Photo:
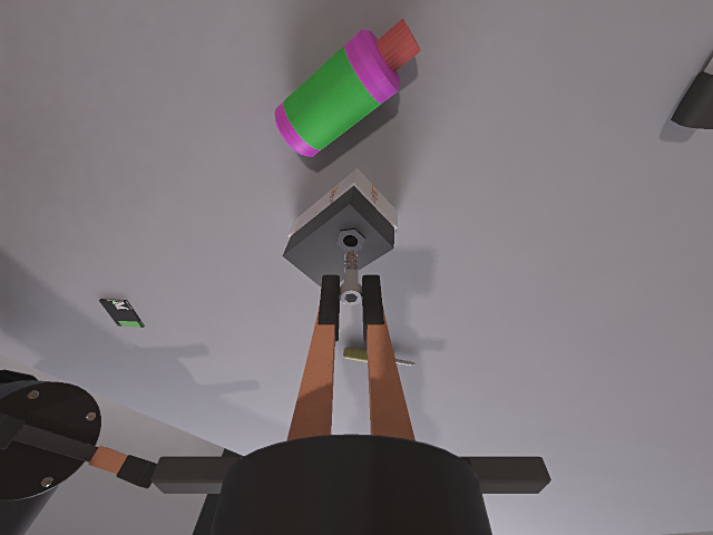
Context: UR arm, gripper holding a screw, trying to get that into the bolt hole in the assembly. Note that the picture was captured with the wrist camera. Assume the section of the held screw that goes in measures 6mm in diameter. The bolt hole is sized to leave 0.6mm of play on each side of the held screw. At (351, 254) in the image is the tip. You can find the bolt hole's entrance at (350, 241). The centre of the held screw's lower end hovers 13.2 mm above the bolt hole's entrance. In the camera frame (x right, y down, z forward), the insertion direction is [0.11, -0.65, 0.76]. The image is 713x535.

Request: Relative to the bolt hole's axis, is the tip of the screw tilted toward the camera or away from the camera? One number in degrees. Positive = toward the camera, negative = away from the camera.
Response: -2
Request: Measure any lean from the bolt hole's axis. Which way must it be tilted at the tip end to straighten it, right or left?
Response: right
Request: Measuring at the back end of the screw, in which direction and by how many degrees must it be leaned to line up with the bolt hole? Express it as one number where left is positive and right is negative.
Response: +6°
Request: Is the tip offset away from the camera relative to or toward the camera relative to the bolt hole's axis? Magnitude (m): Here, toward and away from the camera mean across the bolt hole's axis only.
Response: Toward, 0.003 m
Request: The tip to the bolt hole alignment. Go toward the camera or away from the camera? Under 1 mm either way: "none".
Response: Away
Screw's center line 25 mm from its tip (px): (351, 293)
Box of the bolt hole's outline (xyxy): [343, 235, 357, 247]
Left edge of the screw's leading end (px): (344, 253)
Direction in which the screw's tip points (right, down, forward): [0.00, -0.64, 0.77]
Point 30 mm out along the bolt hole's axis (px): (342, 283)
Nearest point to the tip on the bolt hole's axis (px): (347, 258)
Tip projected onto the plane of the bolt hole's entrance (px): (354, 237)
